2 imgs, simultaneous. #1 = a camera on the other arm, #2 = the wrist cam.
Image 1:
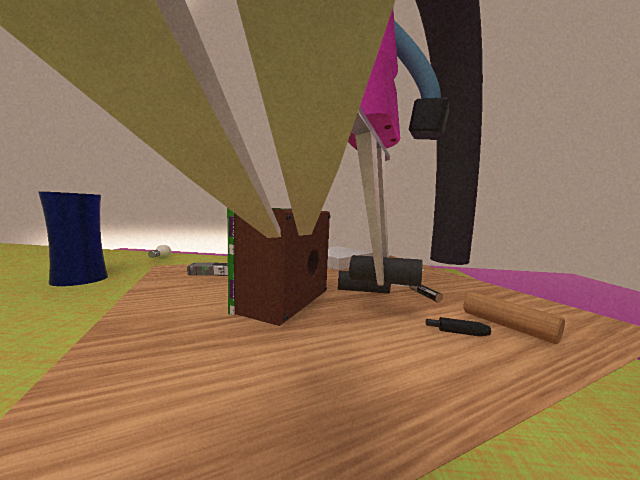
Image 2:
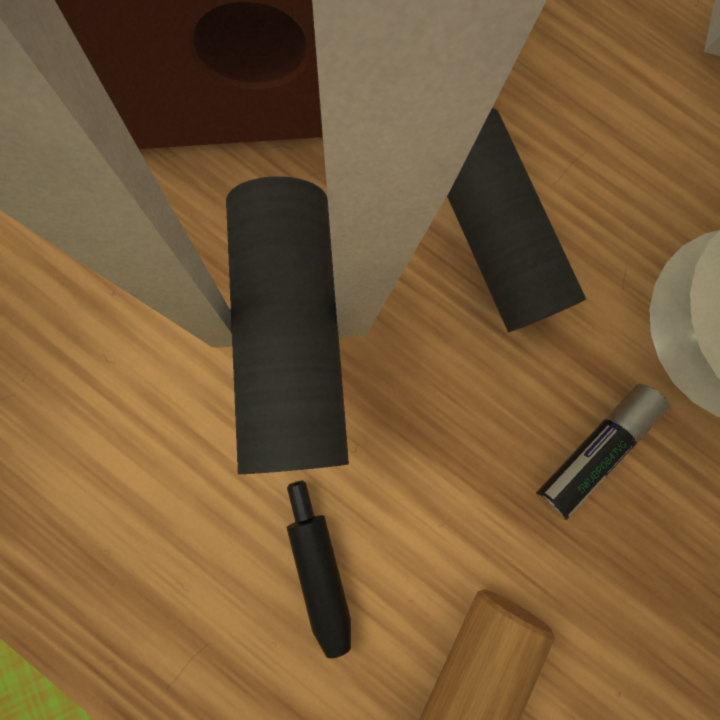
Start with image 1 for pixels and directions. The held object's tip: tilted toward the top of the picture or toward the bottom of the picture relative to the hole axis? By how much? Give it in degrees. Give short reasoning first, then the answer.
Tip at (352, 267)
50 mm back along its center line: (410, 272)
If it were straight, that would be at (410, 275)
The difference has a component of 3.1 px toward the top of the picture
At about 1.21 px/mm, that's 3.1 / 1.21 = 2.6 mm
Its tail end leans asin(2.6 / 50) = 3° that way, so its tip points toward the bottom of the picture
Final answer: Down, 3°

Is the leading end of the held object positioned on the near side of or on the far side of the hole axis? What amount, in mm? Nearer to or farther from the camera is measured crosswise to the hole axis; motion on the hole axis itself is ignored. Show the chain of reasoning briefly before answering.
Image 1: tip at (352, 267), hole at (313, 262)
Image 2: tip at (277, 202), hole at (251, 50)
Let g be the gap along the axis, d the offset away from image 1's camera, and s the offset downward in image 1
s ≈ -0.9 mm
In image 1 it looks 35.6 mm out along the axis: 0.91 g + 0.41 d = 35.6
In image 2 it looks 3.6 mm across the axis (right is positive): 0.99 d - 0.11 s = 3.6
Solving: g = 37.5 mm, d = 3.5 mm
Final answer: Far side, 3.5 mm

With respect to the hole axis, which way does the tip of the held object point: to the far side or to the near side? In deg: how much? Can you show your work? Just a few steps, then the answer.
If it were straight, the held object would be seen about 75° from end-on
It's seen about 74° from end-on
Its tail end leans 75 - 74 = 1° to the near side, so its tip points to the far side
Final answer: Far side, 1°
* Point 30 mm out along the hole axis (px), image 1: (343, 267)
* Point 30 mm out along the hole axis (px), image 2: (259, 172)
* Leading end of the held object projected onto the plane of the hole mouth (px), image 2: (267, 49)
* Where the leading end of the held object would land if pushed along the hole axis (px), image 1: (315, 262)

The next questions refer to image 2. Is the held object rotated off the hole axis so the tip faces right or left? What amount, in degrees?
0°
